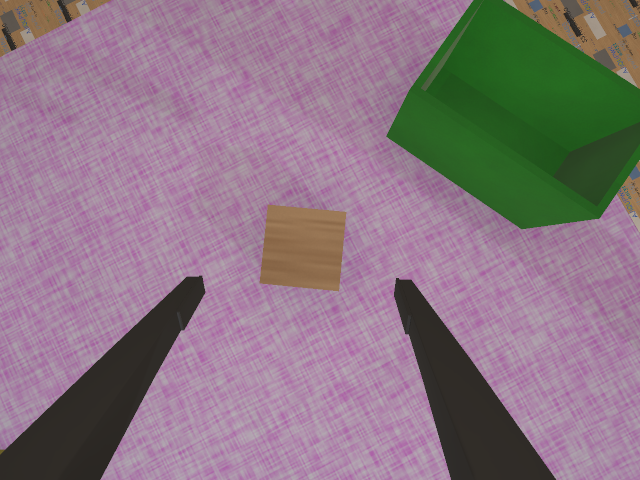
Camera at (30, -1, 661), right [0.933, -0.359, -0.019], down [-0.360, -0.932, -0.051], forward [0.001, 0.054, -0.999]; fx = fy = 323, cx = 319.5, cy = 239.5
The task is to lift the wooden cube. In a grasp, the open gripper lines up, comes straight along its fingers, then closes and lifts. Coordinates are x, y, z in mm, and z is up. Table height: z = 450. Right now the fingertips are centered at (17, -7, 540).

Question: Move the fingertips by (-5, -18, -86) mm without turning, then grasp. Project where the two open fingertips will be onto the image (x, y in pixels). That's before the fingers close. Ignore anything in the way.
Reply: (256, 301) and (368, 303)

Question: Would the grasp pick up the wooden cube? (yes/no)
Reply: no
